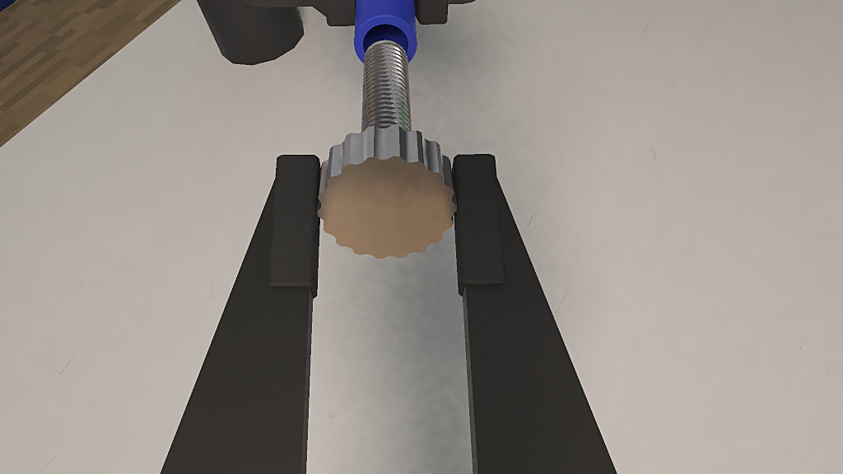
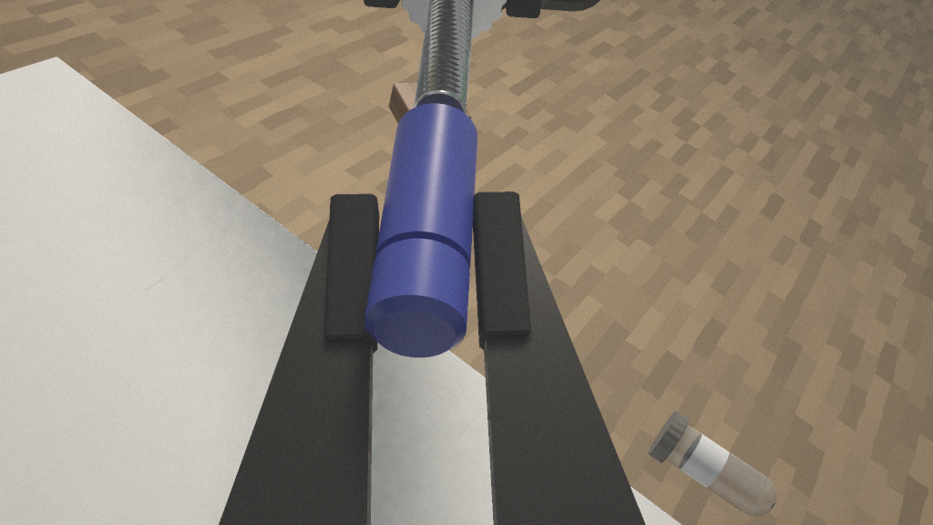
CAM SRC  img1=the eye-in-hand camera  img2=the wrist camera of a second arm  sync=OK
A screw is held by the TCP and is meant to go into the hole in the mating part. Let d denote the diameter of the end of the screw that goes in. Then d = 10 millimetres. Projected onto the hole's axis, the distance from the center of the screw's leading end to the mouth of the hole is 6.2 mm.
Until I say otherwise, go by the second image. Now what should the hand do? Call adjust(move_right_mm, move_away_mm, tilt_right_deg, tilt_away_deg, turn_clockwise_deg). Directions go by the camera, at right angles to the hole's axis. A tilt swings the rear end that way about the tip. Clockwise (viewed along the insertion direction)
adjust(0.0, 0.0, 0, 0, 0)
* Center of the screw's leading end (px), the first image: (385, 58)
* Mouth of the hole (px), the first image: (385, 45)
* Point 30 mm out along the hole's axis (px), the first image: (386, 120)
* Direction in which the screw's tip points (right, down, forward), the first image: [-0.04, -0.71, 0.71]
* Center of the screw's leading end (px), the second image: (439, 113)
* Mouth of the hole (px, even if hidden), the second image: (437, 135)
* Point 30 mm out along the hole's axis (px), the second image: (447, 40)
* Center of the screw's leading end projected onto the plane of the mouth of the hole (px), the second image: (437, 135)
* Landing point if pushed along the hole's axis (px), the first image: (385, 45)
